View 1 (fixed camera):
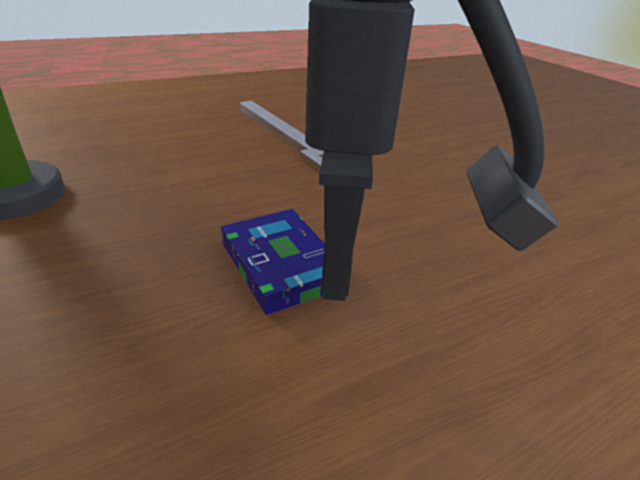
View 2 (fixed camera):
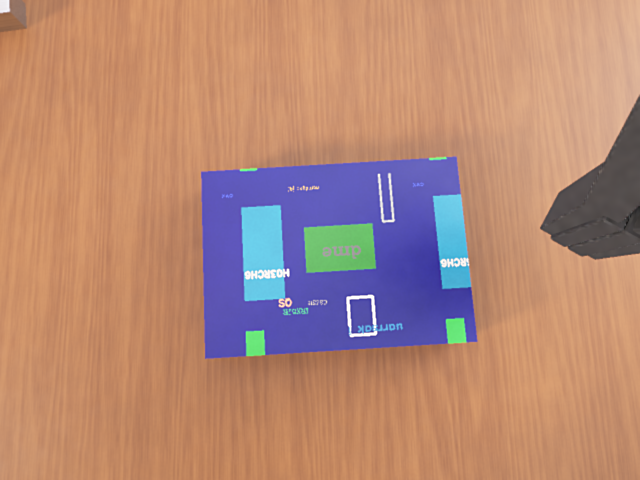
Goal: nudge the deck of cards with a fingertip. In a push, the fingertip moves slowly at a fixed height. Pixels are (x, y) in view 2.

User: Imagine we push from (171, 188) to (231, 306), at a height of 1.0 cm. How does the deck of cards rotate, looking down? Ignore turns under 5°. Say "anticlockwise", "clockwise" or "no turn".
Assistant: anticlockwise
